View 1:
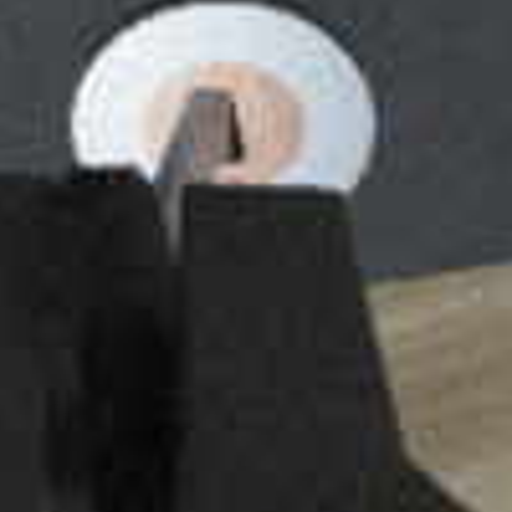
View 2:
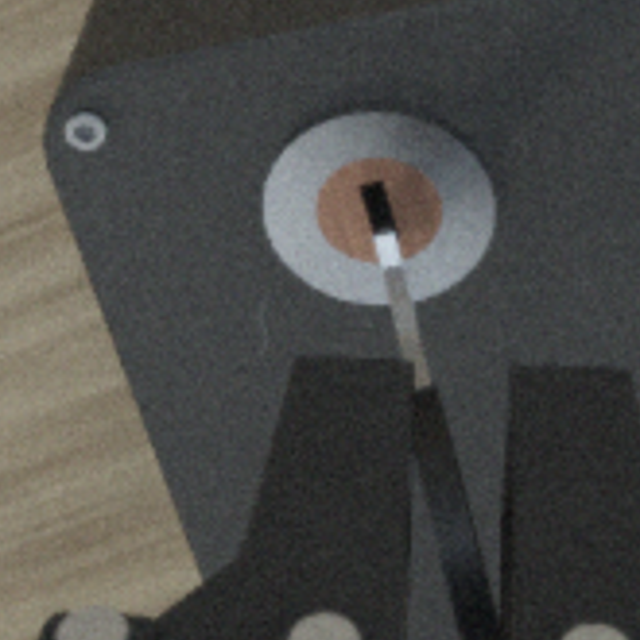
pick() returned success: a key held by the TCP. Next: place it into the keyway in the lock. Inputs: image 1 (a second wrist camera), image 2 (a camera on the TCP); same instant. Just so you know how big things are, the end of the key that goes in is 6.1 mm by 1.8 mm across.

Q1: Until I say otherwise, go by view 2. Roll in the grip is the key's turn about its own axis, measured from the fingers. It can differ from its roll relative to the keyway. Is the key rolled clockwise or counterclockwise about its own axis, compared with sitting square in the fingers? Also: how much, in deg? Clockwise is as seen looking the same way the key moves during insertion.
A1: Counterclockwise, 11°

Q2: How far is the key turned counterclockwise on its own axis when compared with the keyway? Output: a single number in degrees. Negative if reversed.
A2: -2

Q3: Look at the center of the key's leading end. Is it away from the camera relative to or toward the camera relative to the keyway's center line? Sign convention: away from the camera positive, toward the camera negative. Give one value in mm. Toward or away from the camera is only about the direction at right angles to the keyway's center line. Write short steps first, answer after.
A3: View 2: tip at (384, 234), keyway at (379, 211)
View 1: tip at (217, 107), keyway at (223, 127)
Let g be the gap along the axis, d the offset away from view 2's camera, and s the offset to the right in view 2
s ≈ 0.7 mm
In view 2 it looks 2.1 mm out along the axis: 0.58 g + 0.82 d = 2.1
In view 1 it looks -1.5 mm out along the axis: 0.62 g - 0.78 d - 0.11 s = -1.5
Solving: g = 0.5 mm, d = 2.2 mm
Answer: 2.2

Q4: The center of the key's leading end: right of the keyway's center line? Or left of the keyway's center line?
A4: Right

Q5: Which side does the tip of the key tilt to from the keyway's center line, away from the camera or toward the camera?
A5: Toward

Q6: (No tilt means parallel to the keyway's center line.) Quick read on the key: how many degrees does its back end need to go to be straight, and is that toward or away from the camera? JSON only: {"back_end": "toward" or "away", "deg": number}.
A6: {"back_end": "toward", "deg": 9}
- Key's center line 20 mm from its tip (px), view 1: (160, 249)
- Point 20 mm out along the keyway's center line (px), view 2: (367, 348)
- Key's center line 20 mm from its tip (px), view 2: (424, 401)
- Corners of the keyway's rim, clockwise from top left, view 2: (357, 184), (383, 179), (399, 237), (374, 242)
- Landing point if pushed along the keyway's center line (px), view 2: (384, 230)
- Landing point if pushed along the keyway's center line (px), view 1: (217, 102)

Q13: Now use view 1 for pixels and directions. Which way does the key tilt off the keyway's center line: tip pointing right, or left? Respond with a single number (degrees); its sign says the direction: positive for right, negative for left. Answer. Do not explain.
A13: 12

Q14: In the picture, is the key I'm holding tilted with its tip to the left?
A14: No

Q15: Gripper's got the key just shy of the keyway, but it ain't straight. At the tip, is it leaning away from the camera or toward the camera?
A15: Away

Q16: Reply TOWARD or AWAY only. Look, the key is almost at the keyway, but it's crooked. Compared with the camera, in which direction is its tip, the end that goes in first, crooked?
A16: AWAY
